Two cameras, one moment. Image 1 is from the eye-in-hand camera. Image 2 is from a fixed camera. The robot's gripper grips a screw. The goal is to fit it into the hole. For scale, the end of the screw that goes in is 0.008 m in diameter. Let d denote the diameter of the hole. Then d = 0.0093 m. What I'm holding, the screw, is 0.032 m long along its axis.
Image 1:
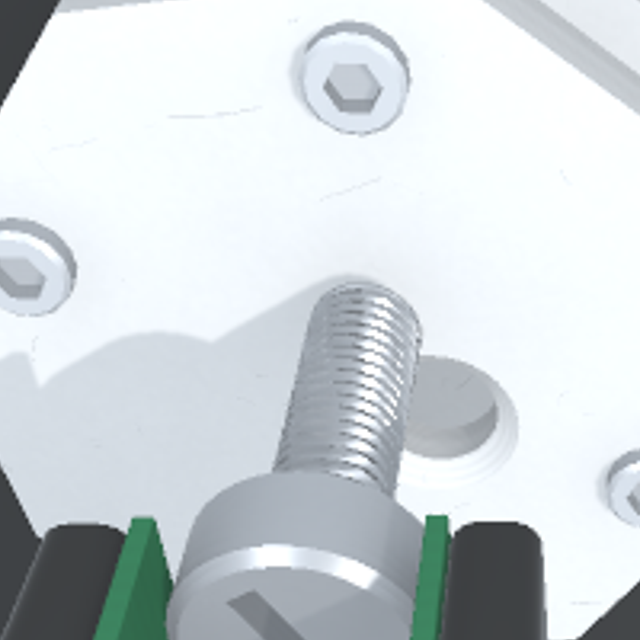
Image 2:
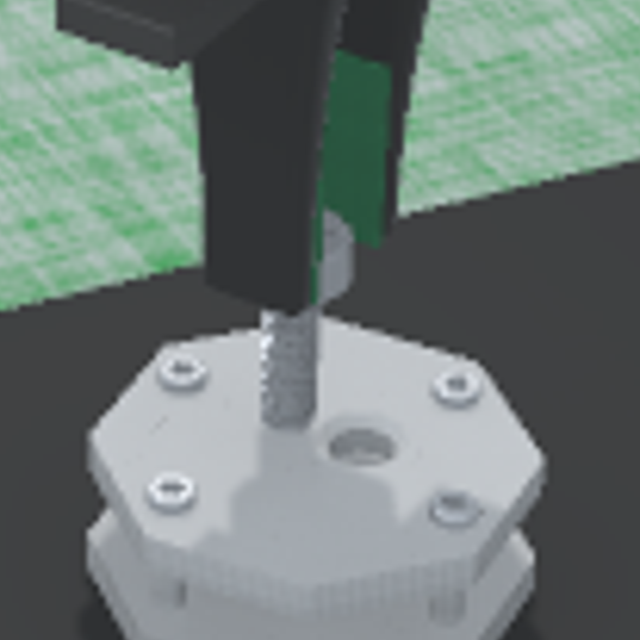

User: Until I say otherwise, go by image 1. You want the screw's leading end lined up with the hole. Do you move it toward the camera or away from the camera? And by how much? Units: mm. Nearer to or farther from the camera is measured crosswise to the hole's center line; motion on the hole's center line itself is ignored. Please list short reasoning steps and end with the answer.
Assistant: Image 1: tip at [366, 327], hole at [434, 425]
Image 2: tip at [287, 417], hole at [362, 438]
Let g be the gap along the axis, d the offset away from image 1's camera, and s the offset to the right in image 1
s ≈ -5.9 mm
In image 1 it looks -6.1 mm out along the axis: 0.62 g + 0.78 d + 0.03 s = -6.1
In image 2 it looks 2.4 mm out along the axis: 0.81 g - 0.39 d + 0.44 s = 2.4
Solving: g = 1.8 mm, d = -9.0 mm
Answer: away, 9.0 mm
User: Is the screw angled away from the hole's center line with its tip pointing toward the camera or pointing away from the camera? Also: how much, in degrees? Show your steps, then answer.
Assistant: Tip at [366, 327]
30 mm back along its center line: [302, 632]
If it were straight, that would be at [309, 627]
The difference has a component of 6.2 px away from the camera
At about 12.07 px/mm, that's 6.2 / 12.07 = 0.5 mm
Its tail end leans asin(0.5 / 30) = 1° that way, so its tip points toward the camera
Answer: toward, 1°
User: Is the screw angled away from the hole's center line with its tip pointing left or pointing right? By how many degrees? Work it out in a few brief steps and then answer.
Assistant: Tip at [366, 327]
30 mm back along its center line: [302, 632]
If it were straight, that would be at [309, 627]
The difference has a component of 6.6 px left
At about 17.69 px/mm, that's 6.6 / 17.69 = 0.4 mm
Its tail end leans asin(0.4 / 30) = 1° that way, so its tip points right
Answer: right, 1°
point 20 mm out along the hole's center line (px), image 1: [410, 609]
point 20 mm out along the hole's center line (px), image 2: [369, 320]
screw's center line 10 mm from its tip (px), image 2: [290, 359]
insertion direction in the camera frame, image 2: [-0.01, 0.82, 0.58]
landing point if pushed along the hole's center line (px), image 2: [286, 427]
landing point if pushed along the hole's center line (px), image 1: [369, 312]
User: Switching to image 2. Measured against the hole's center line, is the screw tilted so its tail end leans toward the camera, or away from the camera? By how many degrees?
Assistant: toward, 1°
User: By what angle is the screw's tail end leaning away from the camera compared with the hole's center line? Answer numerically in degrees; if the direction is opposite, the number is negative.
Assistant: -1
